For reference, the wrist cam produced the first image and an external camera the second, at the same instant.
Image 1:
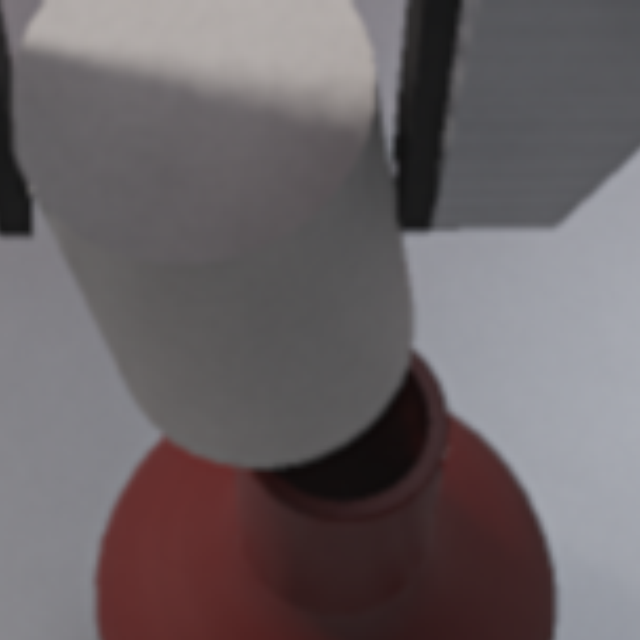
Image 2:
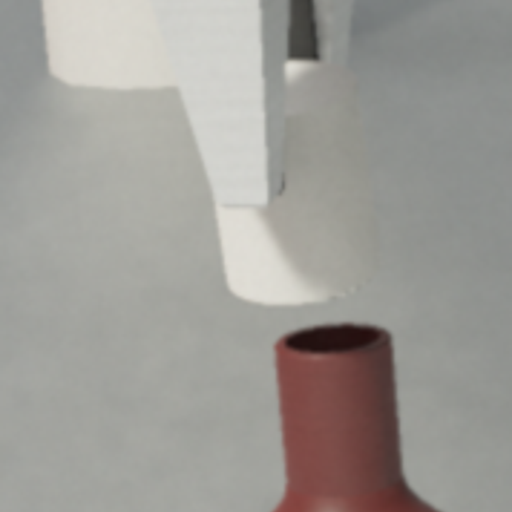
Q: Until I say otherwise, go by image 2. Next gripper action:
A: Tilt the grasped workpiece's upper end 3 degrees right and 8 degrees farther from the camera, pivoting on its bottom. Move the grasped workpiece 2.6 mm right and 4.3 mm farther from the camera. Then slide it straight on.
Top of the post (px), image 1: (341, 417)
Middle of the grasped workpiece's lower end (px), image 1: (265, 327)
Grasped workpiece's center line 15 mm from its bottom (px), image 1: (220, 185)
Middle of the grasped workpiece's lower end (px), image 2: (305, 273)
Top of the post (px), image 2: (332, 339)
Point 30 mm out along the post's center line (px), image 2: (311, 91)
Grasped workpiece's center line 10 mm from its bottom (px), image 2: (293, 194)
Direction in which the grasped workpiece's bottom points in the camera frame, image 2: [0.14, 0.92, 0.36]
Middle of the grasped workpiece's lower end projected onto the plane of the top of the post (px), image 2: (312, 350)
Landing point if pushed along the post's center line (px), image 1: (265, 398)
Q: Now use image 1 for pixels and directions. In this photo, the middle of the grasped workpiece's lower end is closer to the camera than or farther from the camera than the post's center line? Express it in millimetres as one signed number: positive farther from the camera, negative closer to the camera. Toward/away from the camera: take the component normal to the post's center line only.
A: 1.0
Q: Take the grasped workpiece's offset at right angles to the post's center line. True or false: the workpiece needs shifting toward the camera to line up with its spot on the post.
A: True
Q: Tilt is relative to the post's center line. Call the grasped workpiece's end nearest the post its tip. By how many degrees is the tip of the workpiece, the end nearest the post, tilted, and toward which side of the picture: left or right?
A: 9° to the right
